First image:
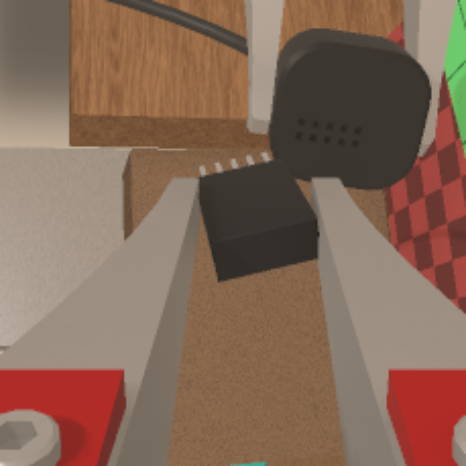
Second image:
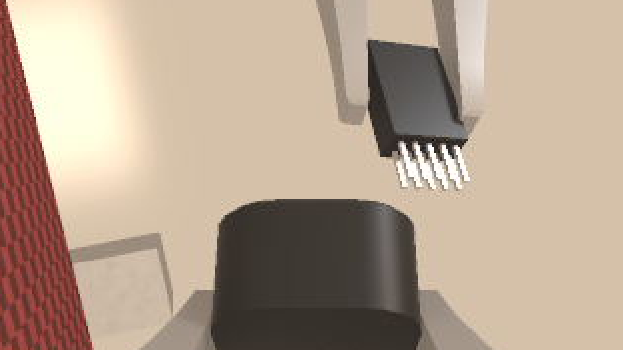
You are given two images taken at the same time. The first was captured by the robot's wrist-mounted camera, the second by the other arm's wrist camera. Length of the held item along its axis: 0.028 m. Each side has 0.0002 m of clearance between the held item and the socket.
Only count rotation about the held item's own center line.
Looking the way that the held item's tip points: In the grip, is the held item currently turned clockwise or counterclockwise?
counterclockwise
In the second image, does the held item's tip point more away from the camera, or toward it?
toward
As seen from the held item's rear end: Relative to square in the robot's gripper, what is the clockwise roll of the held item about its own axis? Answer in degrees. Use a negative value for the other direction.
-10
